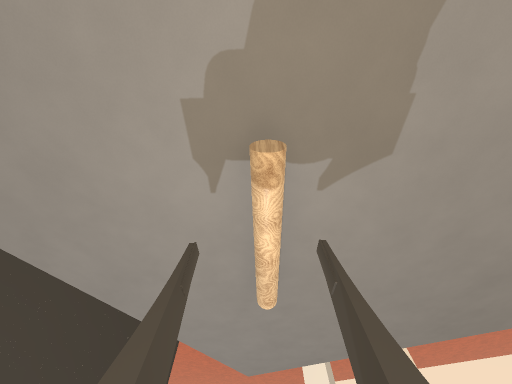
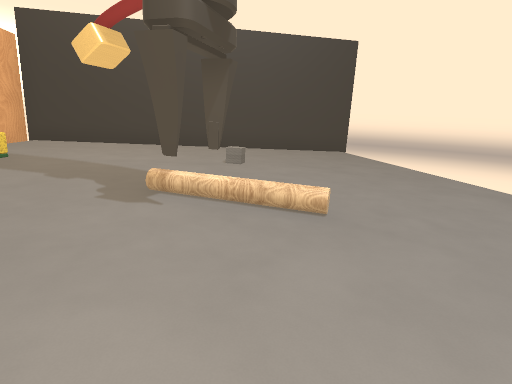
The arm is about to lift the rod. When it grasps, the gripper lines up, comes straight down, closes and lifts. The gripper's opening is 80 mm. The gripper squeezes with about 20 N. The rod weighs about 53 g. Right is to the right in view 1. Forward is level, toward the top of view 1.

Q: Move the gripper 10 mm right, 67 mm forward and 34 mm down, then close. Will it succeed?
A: No

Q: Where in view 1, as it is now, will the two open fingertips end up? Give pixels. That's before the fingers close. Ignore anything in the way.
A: (210, 132) and (337, 129)

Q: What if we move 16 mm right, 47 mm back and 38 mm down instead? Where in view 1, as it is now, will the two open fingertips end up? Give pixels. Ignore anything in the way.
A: (232, 248) and (314, 247)

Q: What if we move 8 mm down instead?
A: (200, 238) and (314, 236)

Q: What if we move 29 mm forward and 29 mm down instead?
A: (200, 188) and (313, 185)

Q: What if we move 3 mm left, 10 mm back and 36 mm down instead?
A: (206, 221) and (300, 219)

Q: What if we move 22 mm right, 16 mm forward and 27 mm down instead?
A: (232, 203) and (340, 201)

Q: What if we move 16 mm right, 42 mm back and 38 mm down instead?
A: (231, 245) and (315, 243)

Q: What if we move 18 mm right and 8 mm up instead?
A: (223, 257) and (349, 254)

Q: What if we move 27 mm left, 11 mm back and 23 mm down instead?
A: (173, 234) and (273, 231)
